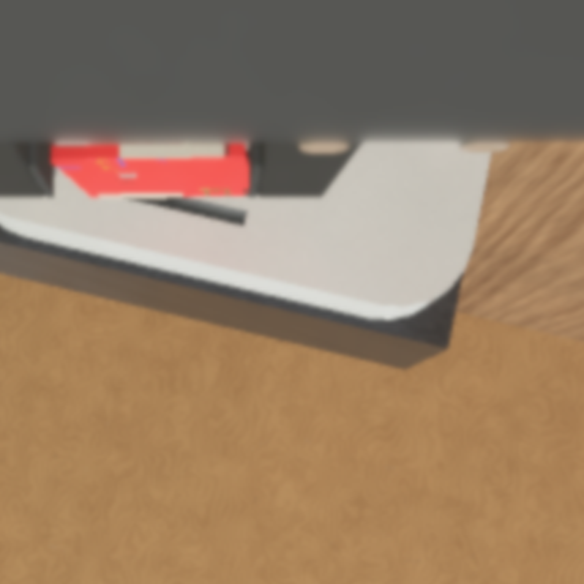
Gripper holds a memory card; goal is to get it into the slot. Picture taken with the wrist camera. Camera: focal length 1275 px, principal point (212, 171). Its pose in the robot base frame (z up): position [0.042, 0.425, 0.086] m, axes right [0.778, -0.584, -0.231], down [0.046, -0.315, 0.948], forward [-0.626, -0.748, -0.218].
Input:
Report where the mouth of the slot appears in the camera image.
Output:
(168, 200)
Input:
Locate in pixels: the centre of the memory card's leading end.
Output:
(172, 190)
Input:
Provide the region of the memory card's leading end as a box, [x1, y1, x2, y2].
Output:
[91, 182, 254, 198]
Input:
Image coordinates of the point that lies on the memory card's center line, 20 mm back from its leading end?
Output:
(158, 167)
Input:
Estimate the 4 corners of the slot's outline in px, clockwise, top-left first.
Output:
(93, 174), (248, 210), (244, 226), (89, 190)
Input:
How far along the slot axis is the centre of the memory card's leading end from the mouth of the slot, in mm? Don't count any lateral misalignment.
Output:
Hard to tell when looking along the axis: about 0 to 17 mm. A side view would help.
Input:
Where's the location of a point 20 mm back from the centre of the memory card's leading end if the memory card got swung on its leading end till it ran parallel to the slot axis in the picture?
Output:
(167, 158)
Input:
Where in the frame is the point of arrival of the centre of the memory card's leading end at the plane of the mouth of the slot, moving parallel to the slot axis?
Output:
(174, 202)
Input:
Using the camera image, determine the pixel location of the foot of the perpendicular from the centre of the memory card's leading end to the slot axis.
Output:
(166, 188)
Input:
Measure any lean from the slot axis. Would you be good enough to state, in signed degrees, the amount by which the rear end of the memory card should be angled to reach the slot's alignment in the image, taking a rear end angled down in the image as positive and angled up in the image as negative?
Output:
-4°
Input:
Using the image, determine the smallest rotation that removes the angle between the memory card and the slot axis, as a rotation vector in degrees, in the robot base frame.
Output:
[-3, 3, -3]
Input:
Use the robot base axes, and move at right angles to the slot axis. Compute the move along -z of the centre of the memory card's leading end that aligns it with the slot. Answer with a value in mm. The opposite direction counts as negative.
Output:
0
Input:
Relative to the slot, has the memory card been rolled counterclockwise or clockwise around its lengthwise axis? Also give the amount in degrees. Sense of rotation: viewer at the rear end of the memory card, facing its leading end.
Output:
13° counterclockwise
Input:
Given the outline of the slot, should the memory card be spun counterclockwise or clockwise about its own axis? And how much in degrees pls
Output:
13° clockwise
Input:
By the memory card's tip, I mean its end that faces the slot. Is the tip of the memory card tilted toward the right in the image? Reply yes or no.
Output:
yes
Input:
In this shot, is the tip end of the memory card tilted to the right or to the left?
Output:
It's tilted to the right.
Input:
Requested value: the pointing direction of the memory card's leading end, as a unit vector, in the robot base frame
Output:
[-0.56, -0.83, -0.08]
